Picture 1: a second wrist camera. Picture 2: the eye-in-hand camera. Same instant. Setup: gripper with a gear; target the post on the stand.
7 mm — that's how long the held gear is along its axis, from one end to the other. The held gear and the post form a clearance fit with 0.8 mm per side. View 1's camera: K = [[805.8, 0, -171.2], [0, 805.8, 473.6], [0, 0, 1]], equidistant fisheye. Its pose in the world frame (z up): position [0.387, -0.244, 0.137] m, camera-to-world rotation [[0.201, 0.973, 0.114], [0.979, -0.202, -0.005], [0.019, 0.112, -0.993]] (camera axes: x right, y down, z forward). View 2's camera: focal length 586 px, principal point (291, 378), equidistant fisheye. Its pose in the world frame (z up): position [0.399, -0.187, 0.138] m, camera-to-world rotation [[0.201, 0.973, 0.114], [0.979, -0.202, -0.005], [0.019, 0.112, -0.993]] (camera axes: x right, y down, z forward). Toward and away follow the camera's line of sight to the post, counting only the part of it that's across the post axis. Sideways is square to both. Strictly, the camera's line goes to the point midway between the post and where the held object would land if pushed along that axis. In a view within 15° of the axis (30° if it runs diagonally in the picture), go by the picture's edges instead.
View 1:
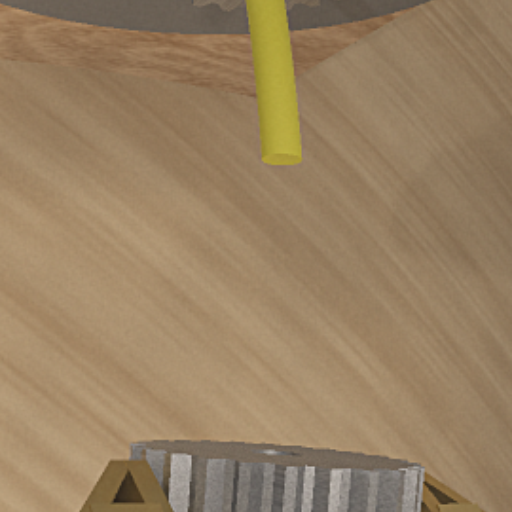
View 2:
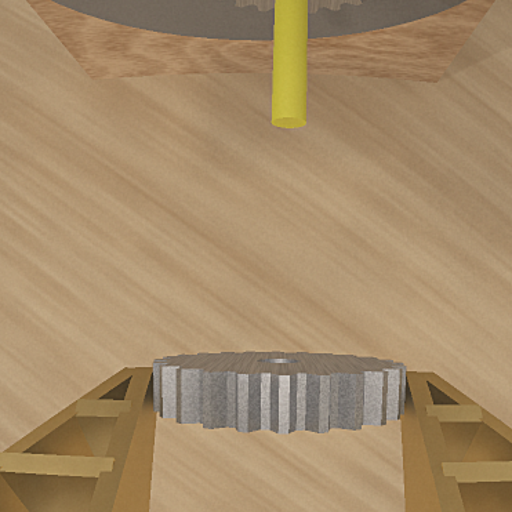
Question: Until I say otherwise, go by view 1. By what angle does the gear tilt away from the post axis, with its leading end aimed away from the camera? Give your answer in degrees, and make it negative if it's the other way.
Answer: 0

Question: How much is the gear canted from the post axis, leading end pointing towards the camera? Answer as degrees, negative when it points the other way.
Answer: 0
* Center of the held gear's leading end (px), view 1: (277, 452)
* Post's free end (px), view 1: (281, 159)
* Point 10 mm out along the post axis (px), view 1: (285, 235)
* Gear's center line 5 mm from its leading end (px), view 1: (274, 492)
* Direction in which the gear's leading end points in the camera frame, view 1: [0.02, -0.99, -0.12]
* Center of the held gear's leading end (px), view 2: (279, 360)
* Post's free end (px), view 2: (288, 122)
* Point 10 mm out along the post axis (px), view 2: (287, 183)
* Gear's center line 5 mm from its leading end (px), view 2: (279, 393)
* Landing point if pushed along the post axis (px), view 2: (284, 123)
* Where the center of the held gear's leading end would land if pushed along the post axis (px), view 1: (276, 158)
